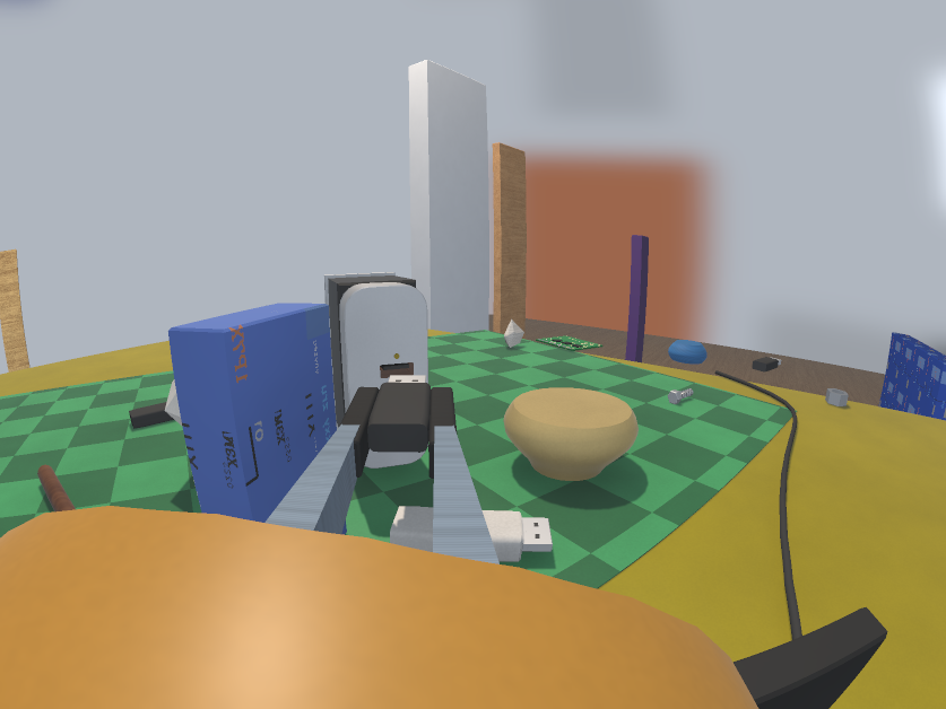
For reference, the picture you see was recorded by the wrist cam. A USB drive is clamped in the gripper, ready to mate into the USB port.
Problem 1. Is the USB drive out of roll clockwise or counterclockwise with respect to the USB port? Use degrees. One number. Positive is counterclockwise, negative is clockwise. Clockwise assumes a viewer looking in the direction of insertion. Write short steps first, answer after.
Across its tip, its midline runs from (390, 381) to (426, 381)
Matched to the USB port, that would run from (390, 381) to (426, 381)
So it's rolled about 0°
Answer: 0

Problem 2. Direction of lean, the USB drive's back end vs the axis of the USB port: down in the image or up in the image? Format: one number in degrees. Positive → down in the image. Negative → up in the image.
2

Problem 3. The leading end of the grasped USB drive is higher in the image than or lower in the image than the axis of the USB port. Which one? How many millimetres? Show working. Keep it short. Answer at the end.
Tip at (408, 381), USB port at (397, 370)
Gap along the axis ≈ 15.5 mm
Pushed straight in, it lands at (397, 370)
Its miss has a component of 0.2 px up in the image
Scale that way ≈ 2.66 px/mm
Offset = 0.2 / 2.66 = 0.1 mm
Answer: higher, 0.1 mm

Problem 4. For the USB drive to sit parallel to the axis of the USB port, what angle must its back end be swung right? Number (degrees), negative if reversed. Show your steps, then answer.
Tip at (408, 381)
30 mm back along its center line: (401, 417)
If it were straight, that would be at (437, 411)
The difference has a component of 34.4 px left
At about 3.6 px/mm, that's 34.4 / 3.6 = 9.6 mm
Its back end leans asin(9.6 / 30) = 19° that way, so its tip points right
Answer: 19
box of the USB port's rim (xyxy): [379, 362, 413, 378]
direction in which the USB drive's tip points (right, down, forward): [0.03, -0.27, 0.96]
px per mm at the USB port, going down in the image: 2.7
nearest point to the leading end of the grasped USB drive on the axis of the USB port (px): (408, 381)
